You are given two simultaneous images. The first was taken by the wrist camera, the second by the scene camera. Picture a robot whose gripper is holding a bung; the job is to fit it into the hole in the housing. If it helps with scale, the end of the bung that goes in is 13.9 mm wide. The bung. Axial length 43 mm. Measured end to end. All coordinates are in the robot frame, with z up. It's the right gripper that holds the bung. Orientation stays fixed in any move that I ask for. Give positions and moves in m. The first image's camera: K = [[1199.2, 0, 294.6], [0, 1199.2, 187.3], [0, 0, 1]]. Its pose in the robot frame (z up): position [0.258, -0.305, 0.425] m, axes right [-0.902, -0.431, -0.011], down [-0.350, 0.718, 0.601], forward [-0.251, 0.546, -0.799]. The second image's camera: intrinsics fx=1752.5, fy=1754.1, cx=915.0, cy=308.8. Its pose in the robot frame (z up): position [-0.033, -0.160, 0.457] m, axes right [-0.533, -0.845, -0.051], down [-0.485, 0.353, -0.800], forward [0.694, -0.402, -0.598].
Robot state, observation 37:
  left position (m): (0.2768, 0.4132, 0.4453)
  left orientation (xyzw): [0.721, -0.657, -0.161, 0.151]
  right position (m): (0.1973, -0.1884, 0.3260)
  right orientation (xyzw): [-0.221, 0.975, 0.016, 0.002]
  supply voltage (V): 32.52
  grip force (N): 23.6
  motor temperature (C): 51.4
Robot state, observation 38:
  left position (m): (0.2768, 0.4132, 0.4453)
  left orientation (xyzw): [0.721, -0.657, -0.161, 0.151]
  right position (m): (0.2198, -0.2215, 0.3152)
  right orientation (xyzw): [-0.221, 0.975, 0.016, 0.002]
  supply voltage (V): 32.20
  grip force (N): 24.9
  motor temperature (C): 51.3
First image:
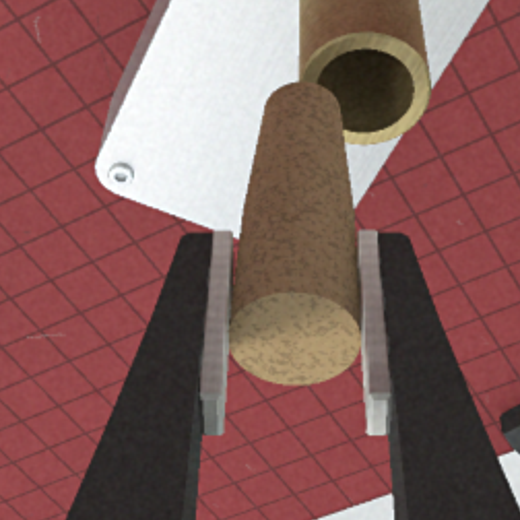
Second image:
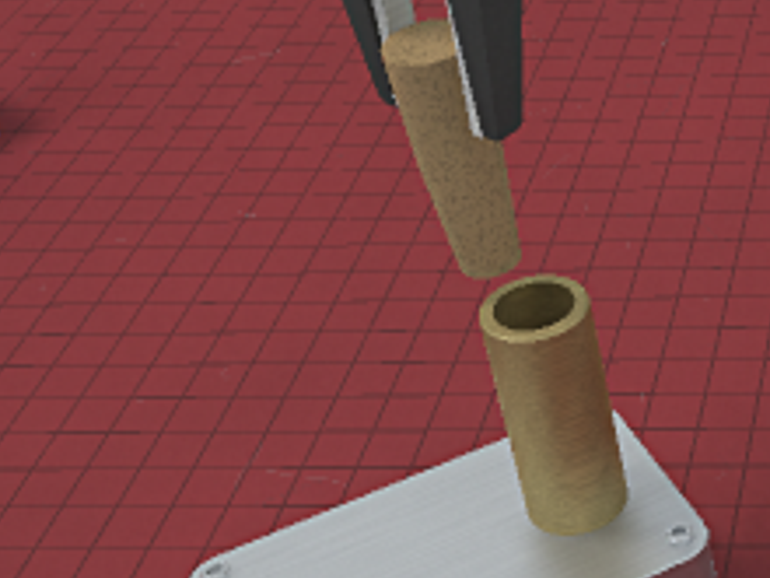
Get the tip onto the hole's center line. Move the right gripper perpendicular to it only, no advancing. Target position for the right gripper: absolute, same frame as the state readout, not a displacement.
(0.2116, -0.2249, 0.3152)
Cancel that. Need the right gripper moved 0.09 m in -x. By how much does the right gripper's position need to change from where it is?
(-0.0900, 0.0000, 0.0000)
